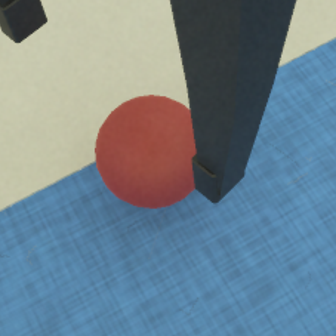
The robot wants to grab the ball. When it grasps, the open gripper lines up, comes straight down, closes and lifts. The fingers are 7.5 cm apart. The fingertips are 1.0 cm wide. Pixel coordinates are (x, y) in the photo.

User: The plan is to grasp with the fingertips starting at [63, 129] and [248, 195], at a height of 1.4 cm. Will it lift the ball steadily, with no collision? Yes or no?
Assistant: Yes
